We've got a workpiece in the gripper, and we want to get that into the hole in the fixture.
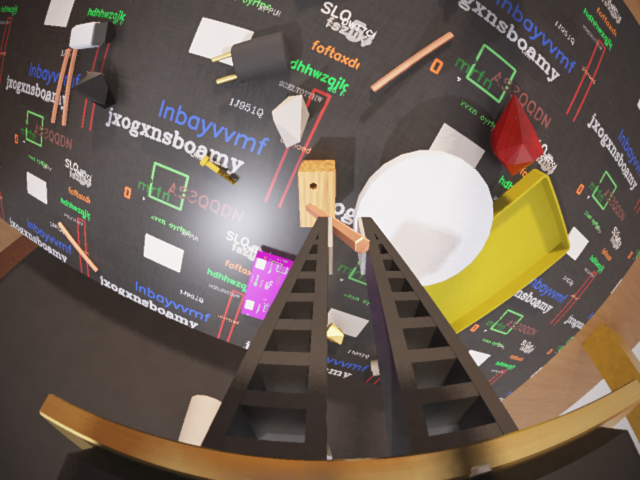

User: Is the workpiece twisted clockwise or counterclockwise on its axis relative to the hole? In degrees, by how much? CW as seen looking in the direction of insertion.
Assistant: Can't tell exactly from this view: probably between 8 degrees clockwise and 22 degrees counterclockwise. I'd look again from closer, or from another side.
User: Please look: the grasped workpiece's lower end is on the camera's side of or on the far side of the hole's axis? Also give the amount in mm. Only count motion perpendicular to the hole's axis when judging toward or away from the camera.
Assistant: camera's side, 1 mm
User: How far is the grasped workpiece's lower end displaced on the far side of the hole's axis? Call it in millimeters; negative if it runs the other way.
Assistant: -1
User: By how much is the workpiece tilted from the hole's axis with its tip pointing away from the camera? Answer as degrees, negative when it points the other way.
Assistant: 16
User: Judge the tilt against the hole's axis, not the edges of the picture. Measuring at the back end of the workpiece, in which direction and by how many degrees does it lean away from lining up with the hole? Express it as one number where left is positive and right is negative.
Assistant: -13°
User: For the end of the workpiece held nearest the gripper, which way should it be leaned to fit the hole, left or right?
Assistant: left
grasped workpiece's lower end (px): (309, 207)
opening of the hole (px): (313, 186)
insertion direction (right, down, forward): [0.00, -0.49, 0.87]
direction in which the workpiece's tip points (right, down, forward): [-0.27, -0.25, 0.93]
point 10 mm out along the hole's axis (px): (312, 190)
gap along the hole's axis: 42 mm
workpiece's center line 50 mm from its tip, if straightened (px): (303, 250)
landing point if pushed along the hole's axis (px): (313, 185)
